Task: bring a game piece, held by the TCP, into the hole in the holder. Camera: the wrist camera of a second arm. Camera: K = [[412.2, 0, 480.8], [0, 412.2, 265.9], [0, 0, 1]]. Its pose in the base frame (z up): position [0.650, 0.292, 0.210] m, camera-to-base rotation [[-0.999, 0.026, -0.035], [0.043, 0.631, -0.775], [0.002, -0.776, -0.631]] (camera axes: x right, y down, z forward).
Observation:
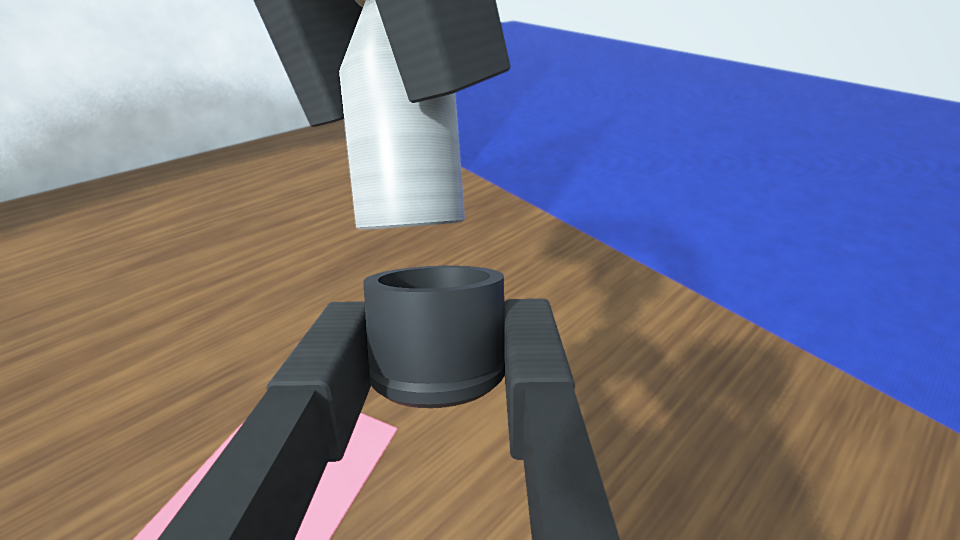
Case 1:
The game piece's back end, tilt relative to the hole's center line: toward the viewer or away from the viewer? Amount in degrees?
away, 2.7°
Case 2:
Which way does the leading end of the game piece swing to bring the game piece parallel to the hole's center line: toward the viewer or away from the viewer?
away
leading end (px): (411, 225)
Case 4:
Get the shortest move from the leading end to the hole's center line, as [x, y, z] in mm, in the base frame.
[-3.9, -3.9, -2.3]
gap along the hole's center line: 11.6 mm
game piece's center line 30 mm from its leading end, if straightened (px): (404, 70)
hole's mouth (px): (434, 276)
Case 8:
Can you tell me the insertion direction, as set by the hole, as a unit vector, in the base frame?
[0.00, 0.50, -0.87]
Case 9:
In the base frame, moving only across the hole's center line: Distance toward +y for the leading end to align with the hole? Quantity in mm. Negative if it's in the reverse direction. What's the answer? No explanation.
-3.9
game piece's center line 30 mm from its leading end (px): (397, 72)
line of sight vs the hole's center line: 79.5°
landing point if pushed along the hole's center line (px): (414, 281)
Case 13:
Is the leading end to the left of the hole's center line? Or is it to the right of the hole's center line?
left
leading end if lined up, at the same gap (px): (432, 223)
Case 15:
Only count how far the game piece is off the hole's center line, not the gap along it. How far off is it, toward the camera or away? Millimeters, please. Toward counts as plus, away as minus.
+4.1 mm
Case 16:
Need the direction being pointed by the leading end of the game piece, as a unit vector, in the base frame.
[-0.05, 0.53, -0.84]
